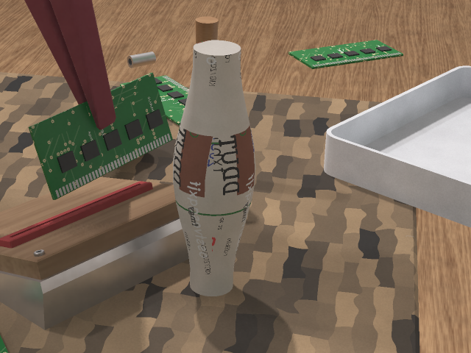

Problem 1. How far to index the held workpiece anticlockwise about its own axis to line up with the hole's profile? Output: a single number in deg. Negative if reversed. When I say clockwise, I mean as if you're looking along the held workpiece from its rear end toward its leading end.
0
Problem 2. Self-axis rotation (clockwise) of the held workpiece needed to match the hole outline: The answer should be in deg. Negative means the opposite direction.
0
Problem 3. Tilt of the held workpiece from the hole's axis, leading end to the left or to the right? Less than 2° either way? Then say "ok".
right
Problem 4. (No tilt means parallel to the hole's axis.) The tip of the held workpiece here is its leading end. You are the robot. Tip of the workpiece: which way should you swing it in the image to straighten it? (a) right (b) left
b
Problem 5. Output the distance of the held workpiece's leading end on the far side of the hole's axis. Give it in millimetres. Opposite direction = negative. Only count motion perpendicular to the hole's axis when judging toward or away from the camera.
+16.7
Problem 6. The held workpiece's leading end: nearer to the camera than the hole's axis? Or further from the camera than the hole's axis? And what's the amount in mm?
16.7 mm further
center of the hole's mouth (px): [78, 209]
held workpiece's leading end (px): [115, 168]
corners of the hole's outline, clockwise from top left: [11, 235], [137, 184], [139, 184], [14, 236]
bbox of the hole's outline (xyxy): [11, 184, 139, 236]
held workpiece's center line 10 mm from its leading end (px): [109, 148]
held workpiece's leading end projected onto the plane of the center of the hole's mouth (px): [120, 191]
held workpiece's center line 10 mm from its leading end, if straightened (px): [111, 148]
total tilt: 6°
